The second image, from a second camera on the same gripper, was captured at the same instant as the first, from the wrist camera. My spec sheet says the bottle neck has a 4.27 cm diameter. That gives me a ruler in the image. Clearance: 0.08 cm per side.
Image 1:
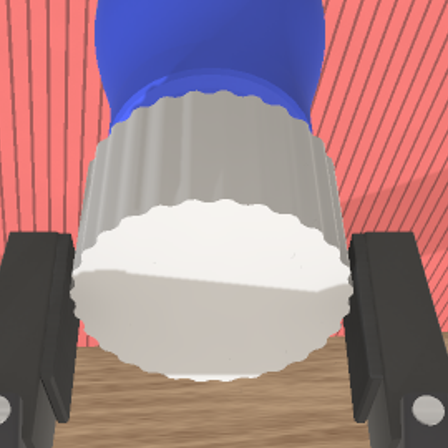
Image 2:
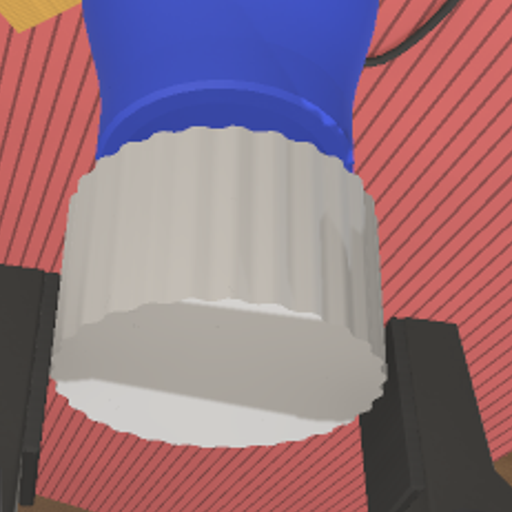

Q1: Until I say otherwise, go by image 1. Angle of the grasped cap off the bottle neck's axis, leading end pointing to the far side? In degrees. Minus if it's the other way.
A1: 0

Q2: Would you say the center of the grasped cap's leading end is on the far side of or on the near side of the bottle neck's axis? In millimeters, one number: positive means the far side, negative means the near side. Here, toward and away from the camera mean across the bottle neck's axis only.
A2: +0.1

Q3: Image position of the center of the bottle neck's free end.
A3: (210, 159)

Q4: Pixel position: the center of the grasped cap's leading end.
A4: (211, 194)

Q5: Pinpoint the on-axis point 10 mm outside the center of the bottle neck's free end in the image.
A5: (211, 192)

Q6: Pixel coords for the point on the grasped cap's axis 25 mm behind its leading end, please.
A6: (211, 290)

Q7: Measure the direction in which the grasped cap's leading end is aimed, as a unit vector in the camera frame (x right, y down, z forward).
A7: [0.00, -0.76, 0.65]

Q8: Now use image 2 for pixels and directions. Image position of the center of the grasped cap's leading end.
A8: (222, 229)

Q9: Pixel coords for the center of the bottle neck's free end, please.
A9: (224, 177)

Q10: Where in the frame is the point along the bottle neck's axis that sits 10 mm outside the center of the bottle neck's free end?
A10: (222, 226)

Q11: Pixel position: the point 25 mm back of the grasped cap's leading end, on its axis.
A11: (218, 368)

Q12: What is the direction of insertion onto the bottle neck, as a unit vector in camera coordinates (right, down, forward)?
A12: [0.03, -0.89, 0.46]

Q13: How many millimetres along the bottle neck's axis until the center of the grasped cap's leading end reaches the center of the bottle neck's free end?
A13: 10.6 mm

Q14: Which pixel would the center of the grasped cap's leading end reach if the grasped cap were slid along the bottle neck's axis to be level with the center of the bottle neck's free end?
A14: (224, 176)

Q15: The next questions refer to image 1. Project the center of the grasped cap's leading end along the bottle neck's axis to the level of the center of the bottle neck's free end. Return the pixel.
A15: (211, 159)
